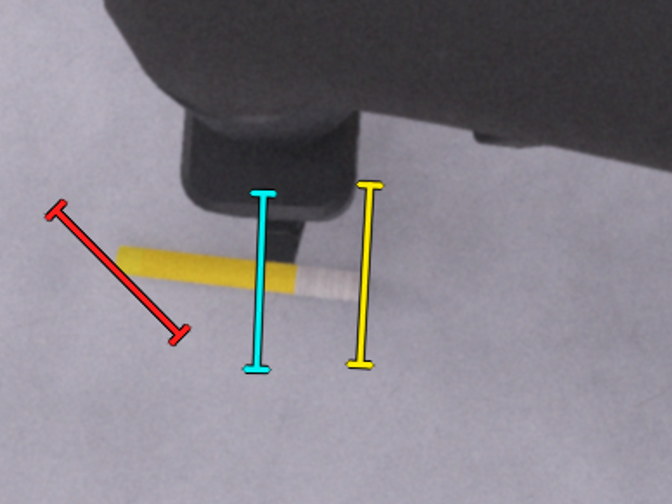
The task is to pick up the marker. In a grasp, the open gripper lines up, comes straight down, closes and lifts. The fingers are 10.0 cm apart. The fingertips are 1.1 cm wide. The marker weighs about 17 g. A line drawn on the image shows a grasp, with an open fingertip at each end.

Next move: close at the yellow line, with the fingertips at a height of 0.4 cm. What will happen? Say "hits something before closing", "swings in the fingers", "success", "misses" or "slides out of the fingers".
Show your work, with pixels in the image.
Open fingertips: (359, 364) and (370, 185)
Way in: clear.
The fingers overlap it by 1.3 cm from their tips.
Width at the pads: 1.6 cm
Once gripped, the pads press on it head-on.
Weight: about 17 g
Center of mass: (243, 273), 6.7 cm horizontally from the middle of where it's gripped
The pads can hold that.
Answer: success
